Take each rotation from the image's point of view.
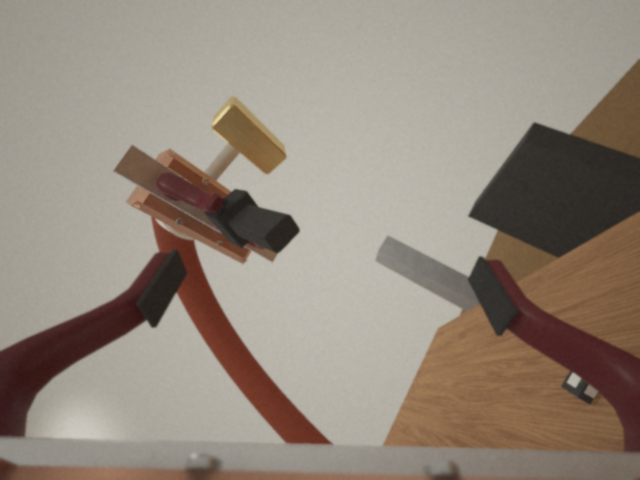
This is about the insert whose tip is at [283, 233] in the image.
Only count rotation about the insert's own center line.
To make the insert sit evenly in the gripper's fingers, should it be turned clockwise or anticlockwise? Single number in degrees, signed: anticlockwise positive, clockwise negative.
17.3
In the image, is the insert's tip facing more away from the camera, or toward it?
toward
